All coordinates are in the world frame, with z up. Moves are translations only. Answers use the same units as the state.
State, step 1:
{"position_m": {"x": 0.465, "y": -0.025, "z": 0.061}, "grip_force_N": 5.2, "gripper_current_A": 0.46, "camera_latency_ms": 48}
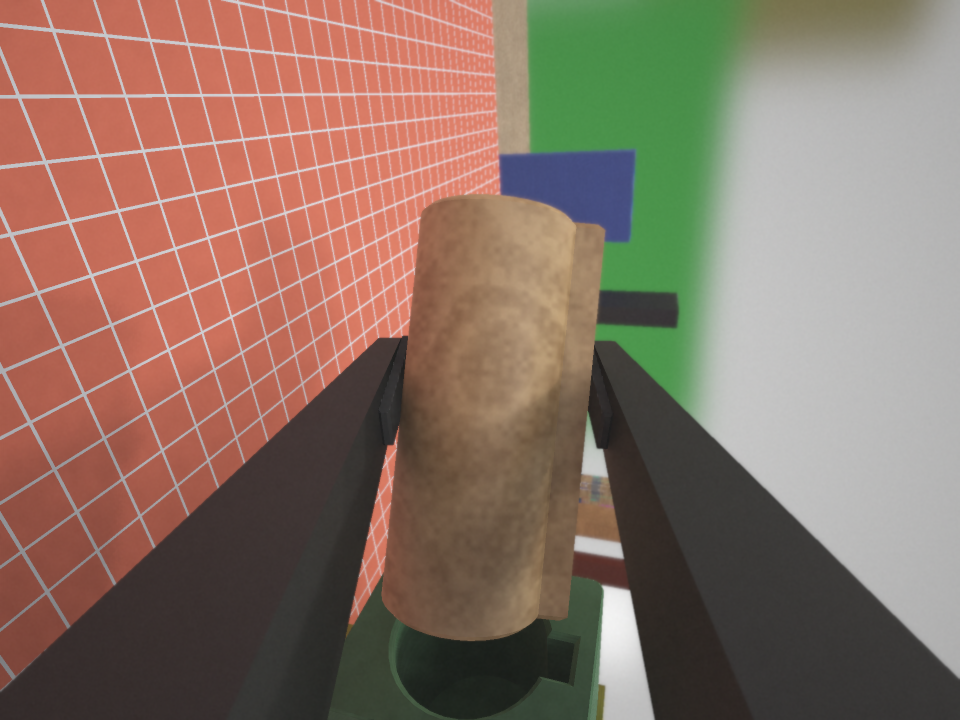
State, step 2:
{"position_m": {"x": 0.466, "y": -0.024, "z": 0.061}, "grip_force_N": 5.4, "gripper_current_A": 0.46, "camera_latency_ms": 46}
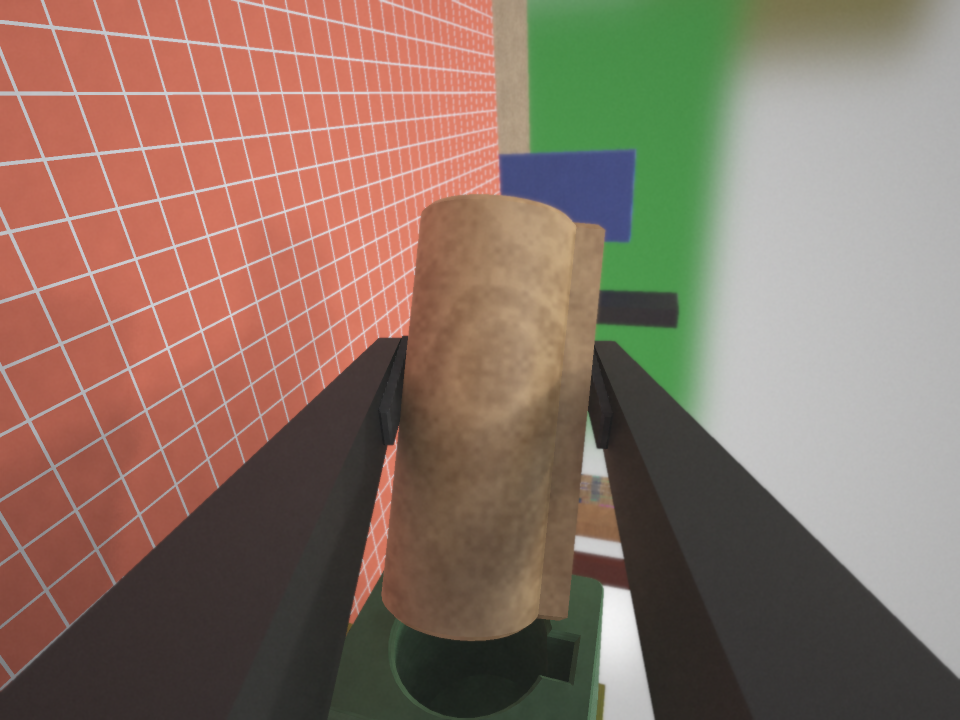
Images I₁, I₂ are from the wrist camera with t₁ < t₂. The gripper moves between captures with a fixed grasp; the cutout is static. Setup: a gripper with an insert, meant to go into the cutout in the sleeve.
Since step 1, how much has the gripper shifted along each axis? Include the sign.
{"x": 0.001, "y": 0.001, "z": 0.000}
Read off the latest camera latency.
46 ms
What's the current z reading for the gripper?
0.061 m
